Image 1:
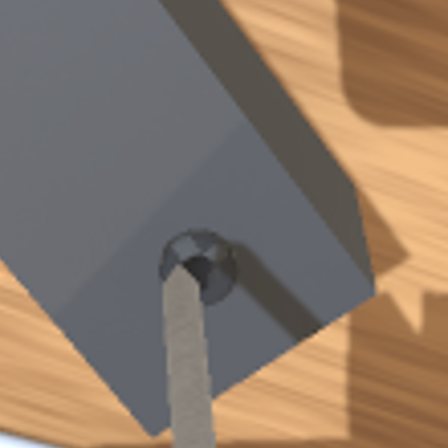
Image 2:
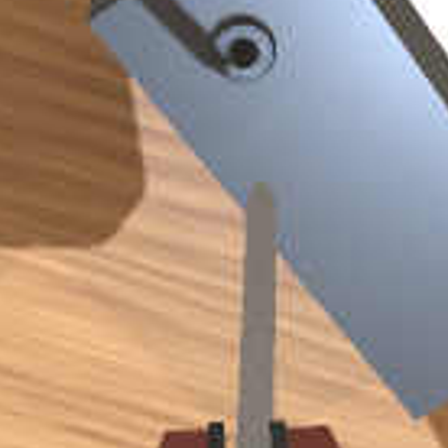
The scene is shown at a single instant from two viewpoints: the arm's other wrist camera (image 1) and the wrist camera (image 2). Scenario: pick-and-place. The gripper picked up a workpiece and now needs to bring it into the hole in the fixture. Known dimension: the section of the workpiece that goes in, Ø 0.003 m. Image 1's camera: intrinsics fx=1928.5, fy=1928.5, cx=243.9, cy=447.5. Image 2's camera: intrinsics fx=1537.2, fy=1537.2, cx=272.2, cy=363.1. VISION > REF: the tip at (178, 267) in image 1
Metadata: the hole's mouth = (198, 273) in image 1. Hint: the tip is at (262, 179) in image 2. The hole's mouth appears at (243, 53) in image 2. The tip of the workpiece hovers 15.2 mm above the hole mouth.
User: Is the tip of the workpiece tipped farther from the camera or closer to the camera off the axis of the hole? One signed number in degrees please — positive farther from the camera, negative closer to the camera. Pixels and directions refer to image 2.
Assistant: 0.0

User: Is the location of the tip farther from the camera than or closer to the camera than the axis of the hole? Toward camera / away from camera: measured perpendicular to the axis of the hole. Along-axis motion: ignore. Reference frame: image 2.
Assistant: Farther

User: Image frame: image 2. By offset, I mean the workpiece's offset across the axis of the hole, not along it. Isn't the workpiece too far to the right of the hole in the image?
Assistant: Yes

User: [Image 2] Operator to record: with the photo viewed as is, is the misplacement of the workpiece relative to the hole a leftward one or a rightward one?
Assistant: Rightward

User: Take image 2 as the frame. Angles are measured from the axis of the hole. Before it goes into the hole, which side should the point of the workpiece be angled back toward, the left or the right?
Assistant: It should be angled back toward the left.

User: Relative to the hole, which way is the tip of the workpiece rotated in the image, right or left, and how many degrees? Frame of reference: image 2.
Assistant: Right, 2.2 degrees
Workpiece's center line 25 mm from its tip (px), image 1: (191, 410)
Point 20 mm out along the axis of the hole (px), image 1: (200, 373)
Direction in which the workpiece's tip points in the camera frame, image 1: [-0.07, -0.48, 0.87]
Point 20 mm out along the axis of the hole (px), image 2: (246, 136)
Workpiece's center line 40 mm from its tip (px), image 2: (255, 415)
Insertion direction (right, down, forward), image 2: [-0.03, -0.57, 0.82]
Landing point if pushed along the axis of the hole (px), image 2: (258, 115)
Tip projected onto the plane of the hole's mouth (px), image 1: (179, 198)
